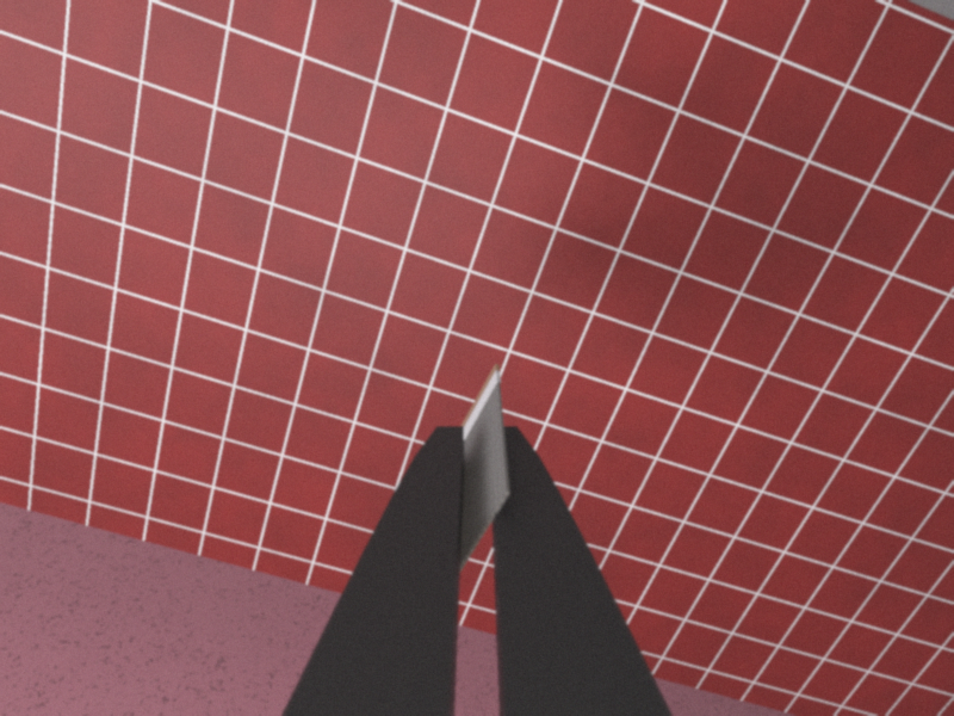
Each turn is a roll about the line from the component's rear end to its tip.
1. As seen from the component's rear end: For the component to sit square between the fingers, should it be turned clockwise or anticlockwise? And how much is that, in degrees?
27° anticlockwise

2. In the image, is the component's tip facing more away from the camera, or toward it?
away

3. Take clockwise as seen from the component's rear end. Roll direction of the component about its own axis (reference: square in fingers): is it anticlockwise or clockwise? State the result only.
clockwise

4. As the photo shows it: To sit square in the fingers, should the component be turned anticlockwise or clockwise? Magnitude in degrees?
27° anticlockwise

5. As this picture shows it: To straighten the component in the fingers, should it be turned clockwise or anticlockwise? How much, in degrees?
27° anticlockwise
